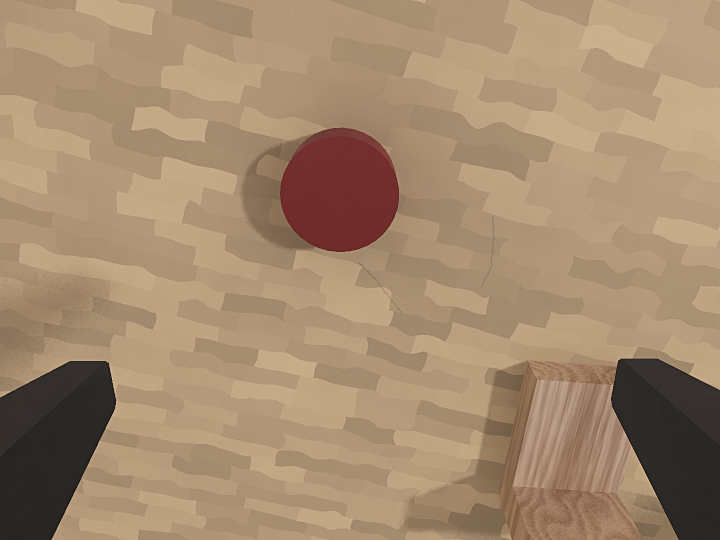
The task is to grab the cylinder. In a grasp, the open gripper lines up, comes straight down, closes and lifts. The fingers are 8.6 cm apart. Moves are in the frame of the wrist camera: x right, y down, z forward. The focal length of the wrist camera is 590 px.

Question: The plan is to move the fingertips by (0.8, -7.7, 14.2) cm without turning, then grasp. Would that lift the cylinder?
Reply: No

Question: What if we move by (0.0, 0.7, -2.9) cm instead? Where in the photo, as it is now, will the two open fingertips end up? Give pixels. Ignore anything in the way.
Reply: (12, 486) and (717, 483)

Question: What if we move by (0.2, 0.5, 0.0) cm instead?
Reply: (126, 408) and (628, 406)

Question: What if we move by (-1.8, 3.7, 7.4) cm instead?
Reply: (155, 460) and (445, 459)

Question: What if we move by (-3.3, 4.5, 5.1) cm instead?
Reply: (69, 518) and (402, 517)

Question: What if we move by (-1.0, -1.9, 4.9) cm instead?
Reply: (154, 269) and (492, 267)

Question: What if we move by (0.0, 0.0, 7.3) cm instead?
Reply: (215, 335) and (507, 333)
